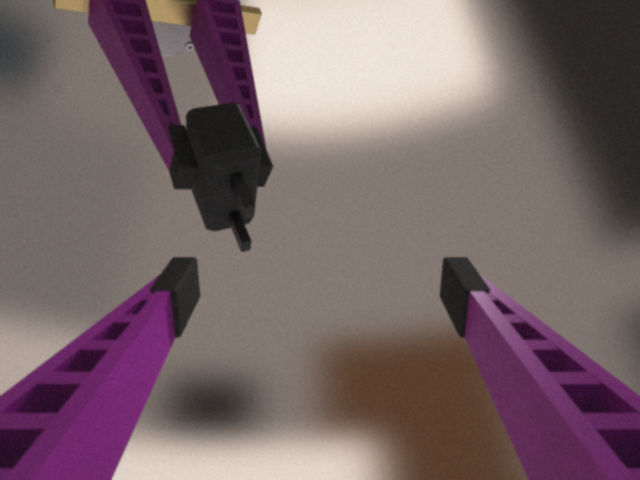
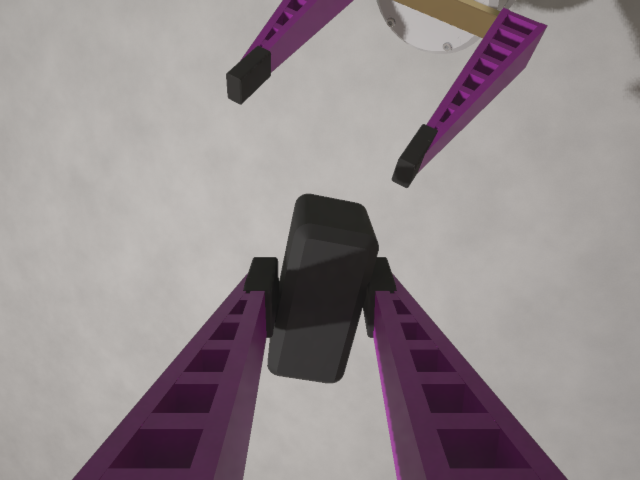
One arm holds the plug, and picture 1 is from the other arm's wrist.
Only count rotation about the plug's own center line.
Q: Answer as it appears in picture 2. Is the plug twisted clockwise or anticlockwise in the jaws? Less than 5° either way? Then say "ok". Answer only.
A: Clockwise
